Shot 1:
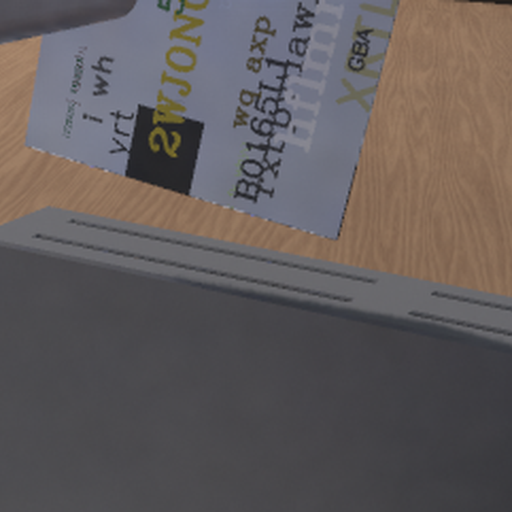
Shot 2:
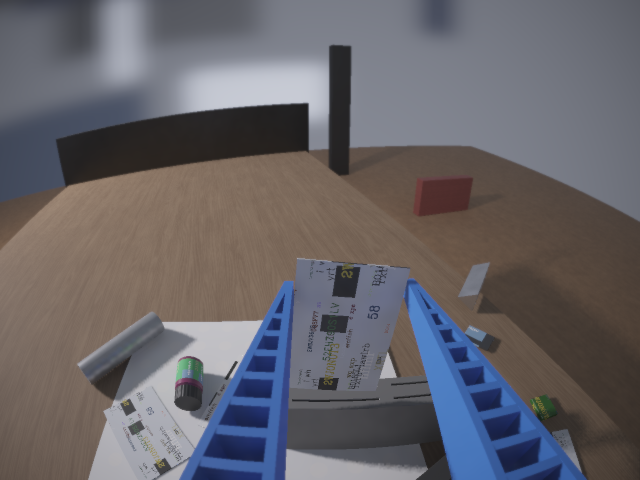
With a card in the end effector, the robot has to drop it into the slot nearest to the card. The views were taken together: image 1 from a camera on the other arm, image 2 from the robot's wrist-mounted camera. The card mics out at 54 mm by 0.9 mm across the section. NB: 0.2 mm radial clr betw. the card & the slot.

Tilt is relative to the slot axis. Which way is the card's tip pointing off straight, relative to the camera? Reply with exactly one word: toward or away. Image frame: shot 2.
toward
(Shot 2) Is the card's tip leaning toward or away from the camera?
It's leaning toward the camera.
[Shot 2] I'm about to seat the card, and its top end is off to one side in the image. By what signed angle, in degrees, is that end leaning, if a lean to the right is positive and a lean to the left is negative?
6°
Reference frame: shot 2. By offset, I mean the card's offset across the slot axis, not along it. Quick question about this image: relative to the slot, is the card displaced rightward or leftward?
It's displaced leftward.
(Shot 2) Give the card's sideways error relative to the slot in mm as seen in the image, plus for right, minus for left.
-3 mm
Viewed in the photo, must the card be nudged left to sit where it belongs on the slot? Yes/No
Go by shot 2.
No
